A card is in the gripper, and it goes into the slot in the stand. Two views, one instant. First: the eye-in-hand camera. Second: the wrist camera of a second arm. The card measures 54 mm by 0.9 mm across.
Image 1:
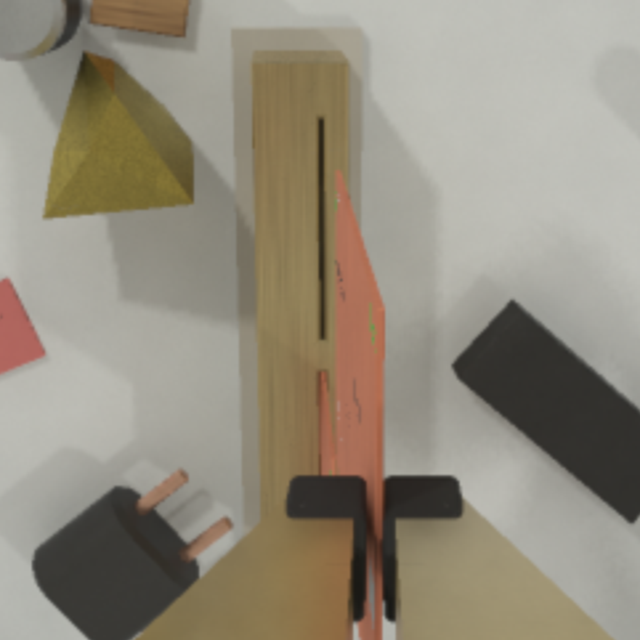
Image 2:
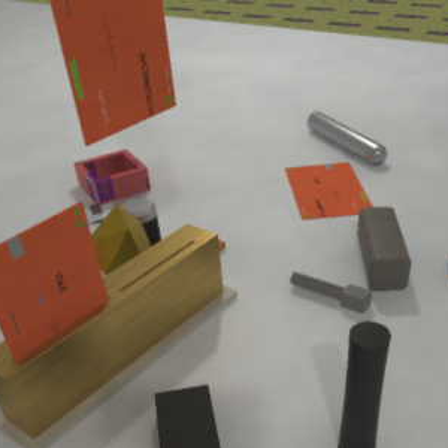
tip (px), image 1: (338, 318)
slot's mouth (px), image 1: (322, 231)
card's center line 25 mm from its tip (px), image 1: (346, 363)
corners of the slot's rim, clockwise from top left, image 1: (318, 121), (324, 121), (325, 336), (319, 336)
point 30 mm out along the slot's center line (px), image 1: (327, 262)
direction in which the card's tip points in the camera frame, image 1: [-0.08, -0.23, 0.97]
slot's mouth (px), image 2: (158, 264)
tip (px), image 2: (133, 124)
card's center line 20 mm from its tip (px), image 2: (124, 76)
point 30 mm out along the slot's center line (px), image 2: (149, 212)
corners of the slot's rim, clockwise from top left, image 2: (120, 288), (191, 241), (193, 242), (122, 289)
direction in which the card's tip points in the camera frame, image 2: [0.05, 0.74, 0.68]
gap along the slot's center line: 72.2 mm
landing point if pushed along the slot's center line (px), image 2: (159, 264)
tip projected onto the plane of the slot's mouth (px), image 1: (322, 230)
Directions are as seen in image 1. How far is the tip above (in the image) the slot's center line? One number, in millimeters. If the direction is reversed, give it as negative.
+0.3
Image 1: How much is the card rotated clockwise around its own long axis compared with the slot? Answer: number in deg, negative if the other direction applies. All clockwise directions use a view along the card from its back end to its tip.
0
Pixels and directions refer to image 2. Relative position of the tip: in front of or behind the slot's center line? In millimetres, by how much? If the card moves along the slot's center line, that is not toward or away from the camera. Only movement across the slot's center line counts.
behind, 0.2 mm
